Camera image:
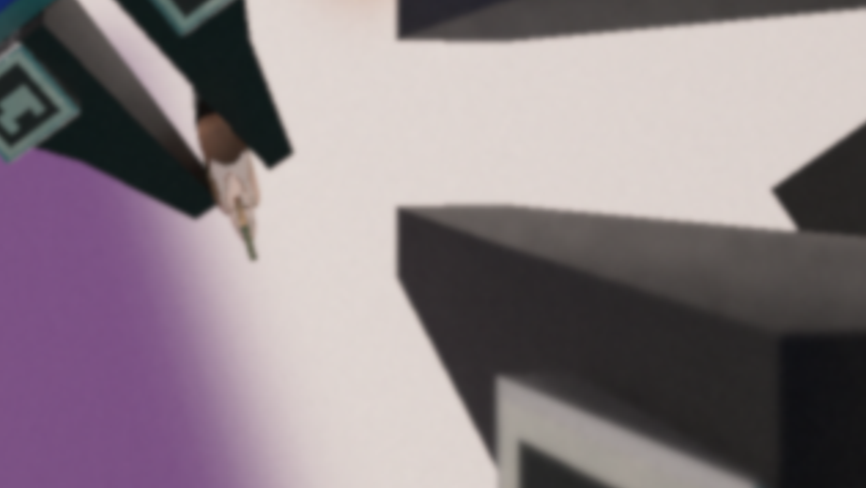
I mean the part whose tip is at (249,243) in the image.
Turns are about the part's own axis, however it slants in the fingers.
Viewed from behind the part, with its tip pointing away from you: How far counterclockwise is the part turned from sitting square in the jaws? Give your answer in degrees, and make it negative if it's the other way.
21.4
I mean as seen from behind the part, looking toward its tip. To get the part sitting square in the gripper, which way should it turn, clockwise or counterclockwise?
clockwise
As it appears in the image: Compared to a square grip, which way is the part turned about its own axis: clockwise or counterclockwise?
clockwise
